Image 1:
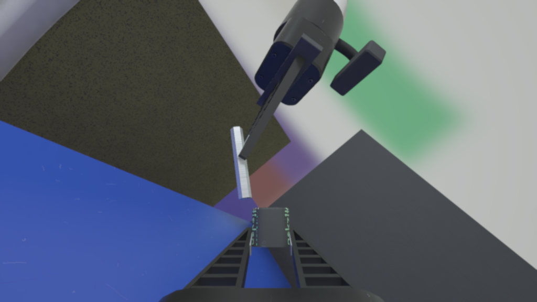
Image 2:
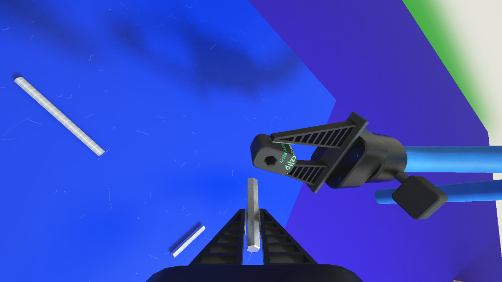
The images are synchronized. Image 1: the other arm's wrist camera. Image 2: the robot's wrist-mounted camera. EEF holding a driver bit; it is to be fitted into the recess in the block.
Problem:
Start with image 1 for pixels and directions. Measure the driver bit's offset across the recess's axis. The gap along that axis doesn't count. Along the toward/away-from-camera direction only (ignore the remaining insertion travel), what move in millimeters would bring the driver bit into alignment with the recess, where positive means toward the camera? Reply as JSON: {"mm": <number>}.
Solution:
{"mm": 11.1}
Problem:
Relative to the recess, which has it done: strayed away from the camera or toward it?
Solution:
away
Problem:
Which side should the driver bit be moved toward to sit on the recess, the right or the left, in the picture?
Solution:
right
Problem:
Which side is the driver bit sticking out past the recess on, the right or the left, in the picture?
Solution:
left
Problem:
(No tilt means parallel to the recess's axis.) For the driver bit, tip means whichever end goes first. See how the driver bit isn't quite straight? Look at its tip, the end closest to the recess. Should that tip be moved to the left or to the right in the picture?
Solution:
Left
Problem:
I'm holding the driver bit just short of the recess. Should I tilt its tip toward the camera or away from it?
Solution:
Away from the camera.
